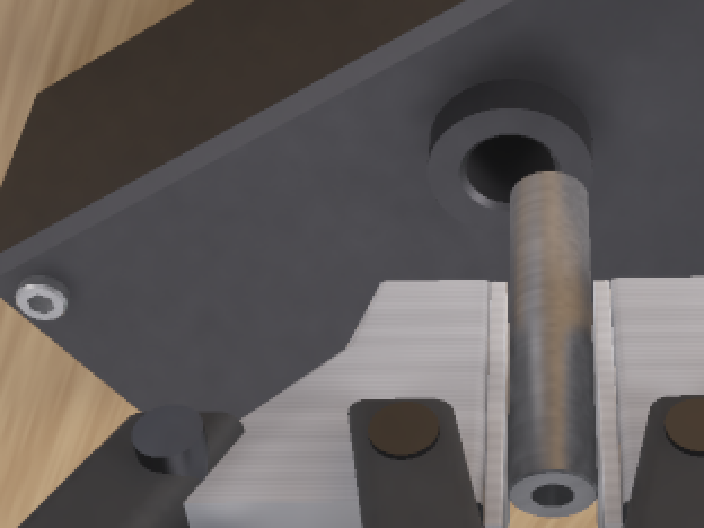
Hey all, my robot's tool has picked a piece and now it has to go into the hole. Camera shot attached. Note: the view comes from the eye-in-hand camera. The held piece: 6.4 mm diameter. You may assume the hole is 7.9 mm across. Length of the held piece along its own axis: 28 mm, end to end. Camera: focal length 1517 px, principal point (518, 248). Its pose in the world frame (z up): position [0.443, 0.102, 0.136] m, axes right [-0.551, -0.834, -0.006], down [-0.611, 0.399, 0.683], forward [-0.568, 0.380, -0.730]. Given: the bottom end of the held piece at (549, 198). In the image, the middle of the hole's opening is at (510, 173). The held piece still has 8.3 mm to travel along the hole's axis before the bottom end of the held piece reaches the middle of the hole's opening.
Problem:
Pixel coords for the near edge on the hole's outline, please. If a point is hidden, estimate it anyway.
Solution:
(509, 138)
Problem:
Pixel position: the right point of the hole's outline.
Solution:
(554, 173)
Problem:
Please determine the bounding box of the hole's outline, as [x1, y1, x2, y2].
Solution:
[465, 139, 554, 206]
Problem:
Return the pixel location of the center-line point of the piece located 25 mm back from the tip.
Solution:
(552, 457)
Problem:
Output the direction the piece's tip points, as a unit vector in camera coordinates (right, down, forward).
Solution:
[0.00, -0.76, 0.65]
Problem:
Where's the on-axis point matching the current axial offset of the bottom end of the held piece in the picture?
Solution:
(509, 237)
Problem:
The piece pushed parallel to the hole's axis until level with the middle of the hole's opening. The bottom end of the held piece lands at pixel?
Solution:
(548, 135)
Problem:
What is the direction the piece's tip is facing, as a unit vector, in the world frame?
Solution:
[0.10, -0.06, -0.99]
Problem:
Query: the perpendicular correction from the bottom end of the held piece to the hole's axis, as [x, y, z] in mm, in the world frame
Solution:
[-1.8, 5.2, 0.0]
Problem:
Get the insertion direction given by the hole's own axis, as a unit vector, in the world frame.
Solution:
[0.00, 0.00, -1.00]
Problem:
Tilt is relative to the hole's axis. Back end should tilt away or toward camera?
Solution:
toward
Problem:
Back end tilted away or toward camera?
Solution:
away
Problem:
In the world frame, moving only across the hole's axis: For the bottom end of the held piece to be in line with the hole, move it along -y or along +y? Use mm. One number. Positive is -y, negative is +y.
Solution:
-5.2
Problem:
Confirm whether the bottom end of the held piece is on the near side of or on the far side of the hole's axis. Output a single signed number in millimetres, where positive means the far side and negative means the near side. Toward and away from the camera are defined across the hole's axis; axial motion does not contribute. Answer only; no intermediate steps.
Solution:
-4.4
